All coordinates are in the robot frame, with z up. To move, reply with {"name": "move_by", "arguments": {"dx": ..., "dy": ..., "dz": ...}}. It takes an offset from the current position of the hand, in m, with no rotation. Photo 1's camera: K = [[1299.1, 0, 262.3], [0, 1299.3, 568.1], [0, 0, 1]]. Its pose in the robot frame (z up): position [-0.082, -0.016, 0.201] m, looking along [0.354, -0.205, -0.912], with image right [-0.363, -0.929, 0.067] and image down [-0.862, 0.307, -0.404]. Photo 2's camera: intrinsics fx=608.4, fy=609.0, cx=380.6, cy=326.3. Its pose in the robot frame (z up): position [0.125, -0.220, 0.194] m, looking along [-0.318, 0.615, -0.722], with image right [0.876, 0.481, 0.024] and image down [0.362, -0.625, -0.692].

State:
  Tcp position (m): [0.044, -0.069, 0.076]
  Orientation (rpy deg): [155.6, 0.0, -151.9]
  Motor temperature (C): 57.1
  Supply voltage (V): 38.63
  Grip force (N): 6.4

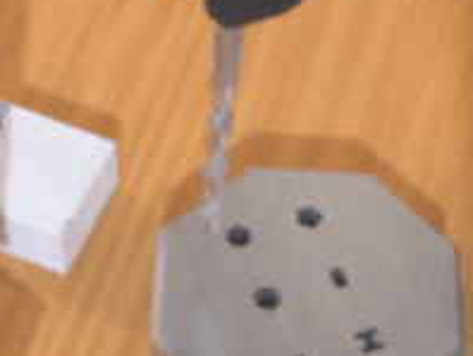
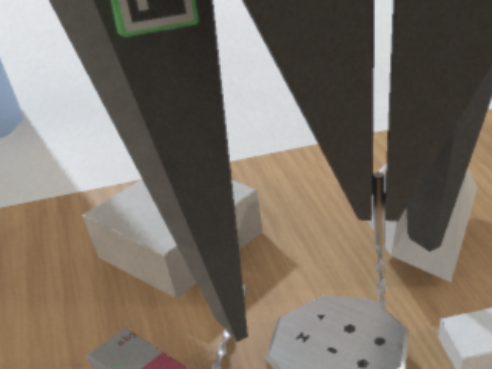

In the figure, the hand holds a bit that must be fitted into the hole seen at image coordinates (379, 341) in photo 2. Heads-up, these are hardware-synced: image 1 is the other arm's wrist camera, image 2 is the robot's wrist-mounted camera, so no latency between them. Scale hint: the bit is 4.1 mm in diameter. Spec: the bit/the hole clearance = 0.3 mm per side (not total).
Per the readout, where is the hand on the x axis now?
0.044 m

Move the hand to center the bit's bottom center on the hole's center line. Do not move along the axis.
{"name": "move_by", "arguments": {"dx": 0.003, "dy": -0.007, "dz": 0.000}}
